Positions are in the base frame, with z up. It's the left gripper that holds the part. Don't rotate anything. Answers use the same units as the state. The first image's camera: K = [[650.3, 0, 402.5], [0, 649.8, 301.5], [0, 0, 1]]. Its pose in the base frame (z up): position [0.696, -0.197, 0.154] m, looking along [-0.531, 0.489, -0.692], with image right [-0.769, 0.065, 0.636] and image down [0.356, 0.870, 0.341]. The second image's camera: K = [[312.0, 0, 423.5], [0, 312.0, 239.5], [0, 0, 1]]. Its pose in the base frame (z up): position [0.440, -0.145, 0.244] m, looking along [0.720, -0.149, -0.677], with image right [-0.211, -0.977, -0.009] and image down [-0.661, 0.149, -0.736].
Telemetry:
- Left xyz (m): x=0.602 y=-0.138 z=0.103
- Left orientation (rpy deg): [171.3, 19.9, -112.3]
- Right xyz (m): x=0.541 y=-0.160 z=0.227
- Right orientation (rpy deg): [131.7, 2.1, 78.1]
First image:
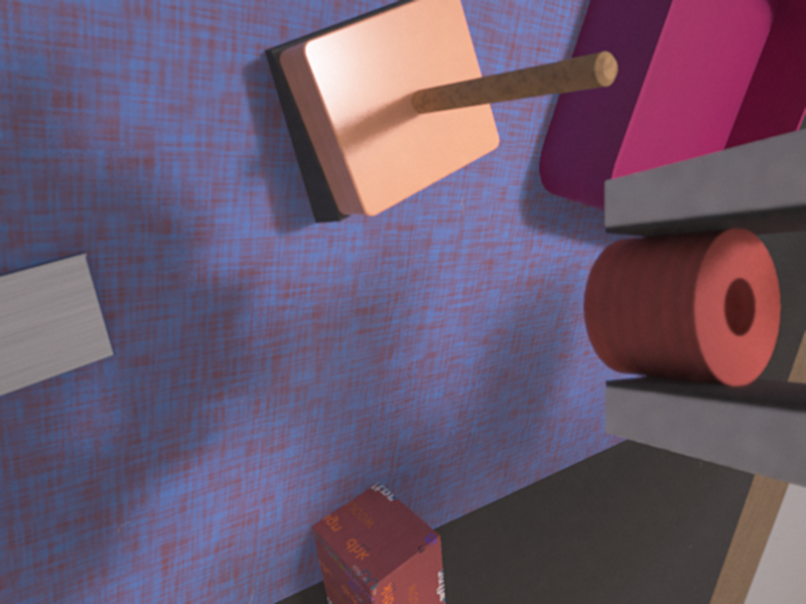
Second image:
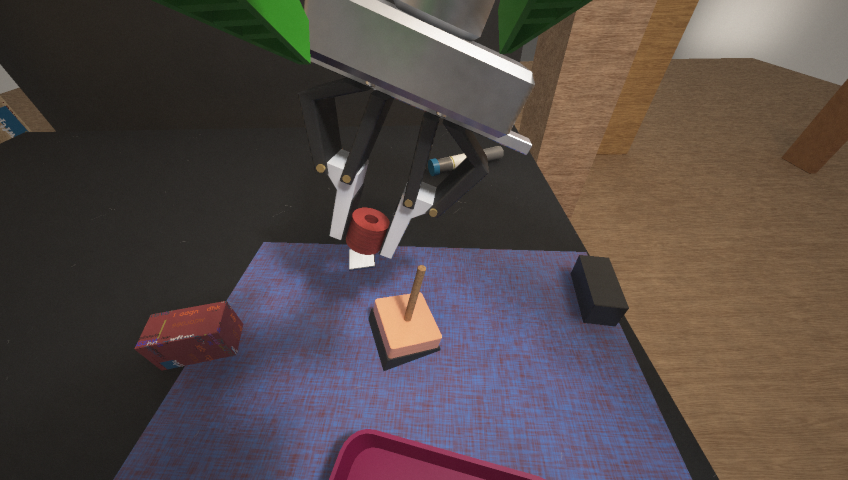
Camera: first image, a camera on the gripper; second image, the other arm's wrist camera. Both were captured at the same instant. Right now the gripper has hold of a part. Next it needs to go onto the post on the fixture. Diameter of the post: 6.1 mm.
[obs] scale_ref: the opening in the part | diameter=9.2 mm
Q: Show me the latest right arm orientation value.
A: [131.7, 2.1, 78.1]
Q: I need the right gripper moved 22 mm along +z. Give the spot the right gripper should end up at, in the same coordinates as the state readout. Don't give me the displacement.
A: x=0.541 y=-0.160 z=0.249
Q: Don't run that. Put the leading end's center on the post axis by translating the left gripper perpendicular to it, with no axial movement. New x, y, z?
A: x=0.588 y=-0.178 z=0.094
